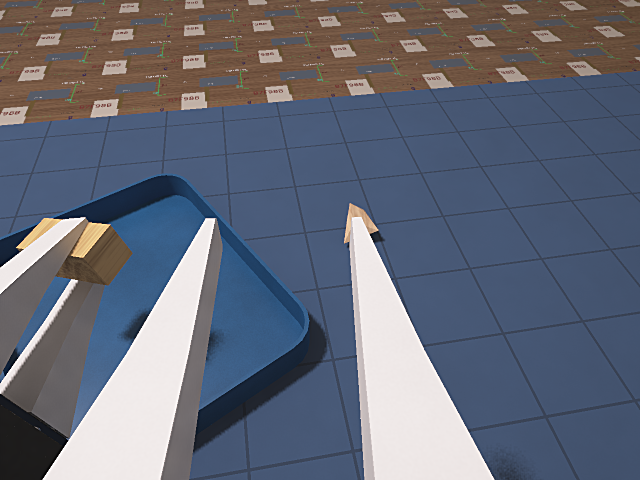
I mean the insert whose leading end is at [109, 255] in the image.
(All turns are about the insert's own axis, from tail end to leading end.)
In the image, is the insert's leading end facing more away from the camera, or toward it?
Toward
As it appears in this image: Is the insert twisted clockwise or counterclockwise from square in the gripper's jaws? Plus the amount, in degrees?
Counterclockwise, 1.2 degrees
